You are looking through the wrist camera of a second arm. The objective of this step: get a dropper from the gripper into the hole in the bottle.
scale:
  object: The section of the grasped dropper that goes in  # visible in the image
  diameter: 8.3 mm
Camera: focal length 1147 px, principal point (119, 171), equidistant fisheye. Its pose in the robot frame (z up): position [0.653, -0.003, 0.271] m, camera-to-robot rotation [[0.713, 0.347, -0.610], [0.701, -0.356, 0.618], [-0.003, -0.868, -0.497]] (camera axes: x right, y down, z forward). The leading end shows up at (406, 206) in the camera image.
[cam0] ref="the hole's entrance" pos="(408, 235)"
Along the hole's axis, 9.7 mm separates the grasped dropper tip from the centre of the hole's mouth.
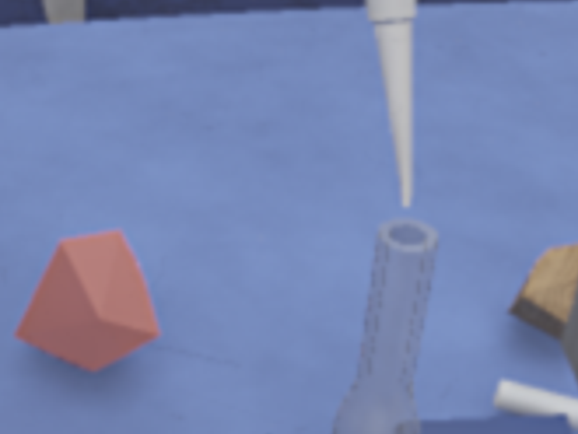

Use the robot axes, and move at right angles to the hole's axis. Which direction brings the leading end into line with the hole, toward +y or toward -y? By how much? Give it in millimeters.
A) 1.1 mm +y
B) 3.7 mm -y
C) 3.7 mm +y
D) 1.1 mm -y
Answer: C
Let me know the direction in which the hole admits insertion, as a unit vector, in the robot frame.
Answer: [0.00, 0.00, -1.00]
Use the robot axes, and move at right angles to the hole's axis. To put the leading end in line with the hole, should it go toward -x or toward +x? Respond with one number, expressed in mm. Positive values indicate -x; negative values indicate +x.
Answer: 0.5
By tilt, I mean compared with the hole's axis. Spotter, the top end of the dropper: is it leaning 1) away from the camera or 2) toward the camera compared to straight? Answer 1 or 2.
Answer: 1
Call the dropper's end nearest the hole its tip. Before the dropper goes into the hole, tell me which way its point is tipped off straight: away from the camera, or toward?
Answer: Toward
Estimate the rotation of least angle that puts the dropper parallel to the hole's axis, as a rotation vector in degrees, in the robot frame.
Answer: [7, 17, 0]
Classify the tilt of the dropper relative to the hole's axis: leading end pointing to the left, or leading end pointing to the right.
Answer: right
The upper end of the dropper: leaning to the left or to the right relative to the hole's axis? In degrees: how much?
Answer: left, 12°
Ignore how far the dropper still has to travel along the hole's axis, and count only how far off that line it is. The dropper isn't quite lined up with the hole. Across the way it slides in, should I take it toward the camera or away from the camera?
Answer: away
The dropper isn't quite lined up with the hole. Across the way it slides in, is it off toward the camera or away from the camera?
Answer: toward
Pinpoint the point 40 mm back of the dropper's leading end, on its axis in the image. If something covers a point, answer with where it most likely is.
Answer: (392, 28)
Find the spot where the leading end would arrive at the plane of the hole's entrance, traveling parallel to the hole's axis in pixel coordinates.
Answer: (401, 242)
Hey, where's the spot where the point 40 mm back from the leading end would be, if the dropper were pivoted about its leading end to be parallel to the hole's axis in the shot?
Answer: (428, 41)
